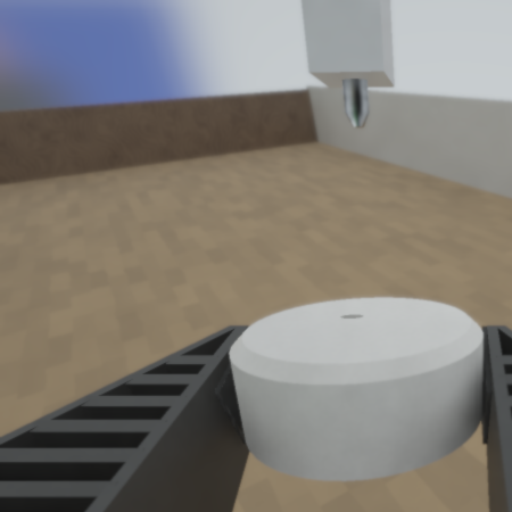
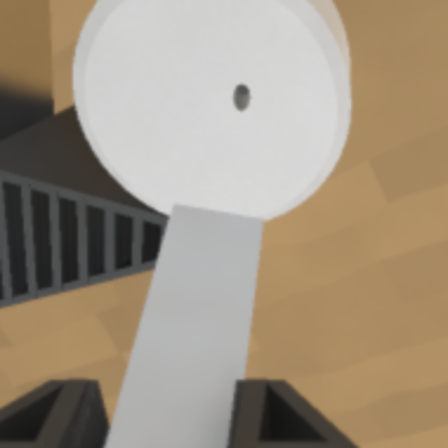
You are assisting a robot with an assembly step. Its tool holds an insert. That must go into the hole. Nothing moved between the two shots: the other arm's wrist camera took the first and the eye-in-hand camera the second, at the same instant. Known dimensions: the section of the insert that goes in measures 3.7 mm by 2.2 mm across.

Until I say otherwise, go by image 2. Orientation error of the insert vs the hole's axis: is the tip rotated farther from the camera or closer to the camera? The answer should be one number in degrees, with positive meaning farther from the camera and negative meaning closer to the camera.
0
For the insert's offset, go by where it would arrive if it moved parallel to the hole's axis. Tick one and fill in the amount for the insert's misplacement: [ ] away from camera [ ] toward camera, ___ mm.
Away from camera, 3 mm
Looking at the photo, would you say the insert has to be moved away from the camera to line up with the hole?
No
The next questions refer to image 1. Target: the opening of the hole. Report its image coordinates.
(352, 316)
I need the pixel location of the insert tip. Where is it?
(358, 127)
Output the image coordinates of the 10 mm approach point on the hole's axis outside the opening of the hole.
(346, 258)
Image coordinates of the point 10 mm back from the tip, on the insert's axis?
(352, 50)
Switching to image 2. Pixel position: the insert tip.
(219, 223)
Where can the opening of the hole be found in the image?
(241, 97)
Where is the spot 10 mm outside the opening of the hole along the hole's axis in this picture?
(235, 127)
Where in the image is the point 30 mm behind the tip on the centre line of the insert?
(189, 380)
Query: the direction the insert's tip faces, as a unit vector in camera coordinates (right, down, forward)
[-0.01, -0.66, 0.75]
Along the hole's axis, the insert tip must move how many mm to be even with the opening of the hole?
30 mm
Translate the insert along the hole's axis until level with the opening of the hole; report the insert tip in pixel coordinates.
(239, 121)
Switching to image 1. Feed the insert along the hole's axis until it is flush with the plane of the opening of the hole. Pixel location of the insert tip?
(372, 316)
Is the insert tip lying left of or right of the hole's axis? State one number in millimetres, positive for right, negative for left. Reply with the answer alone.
3
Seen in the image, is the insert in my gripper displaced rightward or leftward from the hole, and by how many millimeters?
Rightward, 3 mm
